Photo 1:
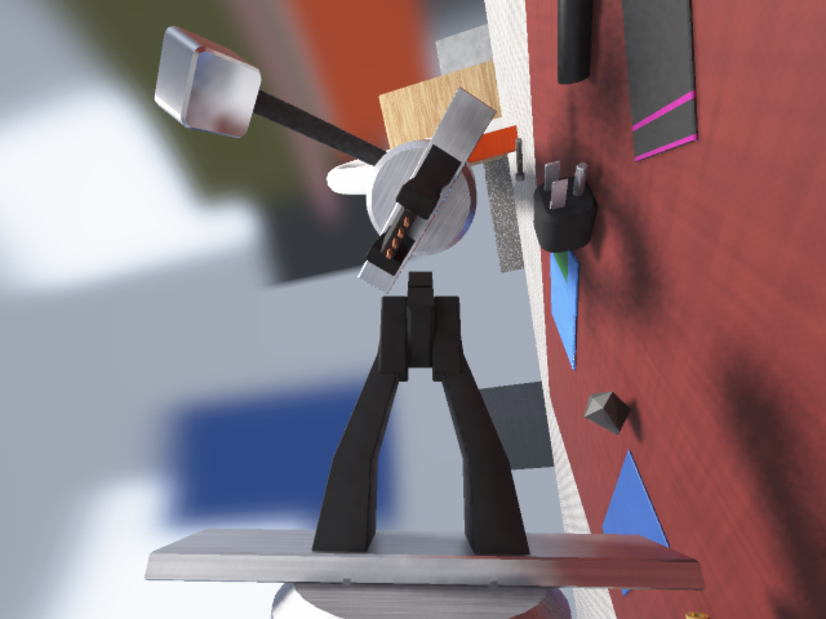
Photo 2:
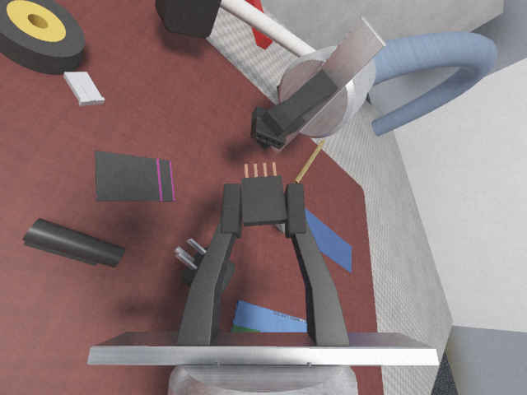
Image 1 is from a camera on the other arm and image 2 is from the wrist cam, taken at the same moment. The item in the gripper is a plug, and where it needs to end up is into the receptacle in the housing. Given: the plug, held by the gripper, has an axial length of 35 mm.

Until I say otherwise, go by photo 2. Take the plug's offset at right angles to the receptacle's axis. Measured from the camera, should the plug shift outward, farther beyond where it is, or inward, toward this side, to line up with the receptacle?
Outward

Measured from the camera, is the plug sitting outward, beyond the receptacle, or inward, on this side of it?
Inward

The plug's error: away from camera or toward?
Toward the camera.

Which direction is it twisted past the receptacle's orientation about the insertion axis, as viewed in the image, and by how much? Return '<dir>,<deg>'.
counterclockwise,30

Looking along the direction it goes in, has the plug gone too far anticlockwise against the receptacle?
Yes

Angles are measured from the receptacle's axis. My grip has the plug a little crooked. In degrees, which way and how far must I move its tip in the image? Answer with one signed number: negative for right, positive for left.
-5°

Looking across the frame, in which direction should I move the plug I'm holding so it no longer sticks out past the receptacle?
To the right.

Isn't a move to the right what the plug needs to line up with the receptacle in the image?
Yes
